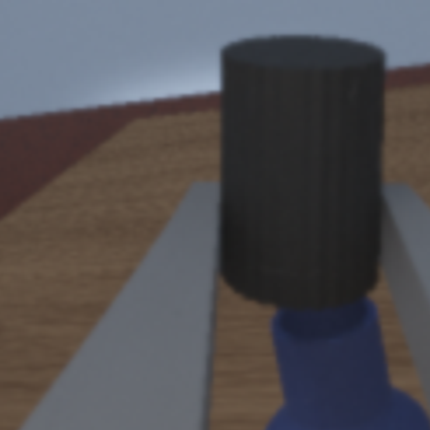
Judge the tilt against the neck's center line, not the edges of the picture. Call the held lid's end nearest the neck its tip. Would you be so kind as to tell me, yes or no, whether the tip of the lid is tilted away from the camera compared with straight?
Yes

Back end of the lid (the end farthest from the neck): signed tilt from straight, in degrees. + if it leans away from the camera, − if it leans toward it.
-3°

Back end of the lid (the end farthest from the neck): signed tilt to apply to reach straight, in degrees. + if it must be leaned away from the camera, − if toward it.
3°

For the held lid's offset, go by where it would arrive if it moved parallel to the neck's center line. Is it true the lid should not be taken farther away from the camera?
No

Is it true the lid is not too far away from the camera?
Yes

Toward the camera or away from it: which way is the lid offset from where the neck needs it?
Toward

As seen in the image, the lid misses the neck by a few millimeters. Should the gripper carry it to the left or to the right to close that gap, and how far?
To the right, 2.0 mm

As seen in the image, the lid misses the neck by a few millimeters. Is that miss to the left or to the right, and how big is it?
To the left, 2.0 mm

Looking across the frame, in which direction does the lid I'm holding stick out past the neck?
To the left.

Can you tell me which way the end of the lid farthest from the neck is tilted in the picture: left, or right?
Right

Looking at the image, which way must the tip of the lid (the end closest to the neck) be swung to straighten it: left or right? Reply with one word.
right

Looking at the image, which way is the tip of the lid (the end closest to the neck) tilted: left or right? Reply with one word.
left
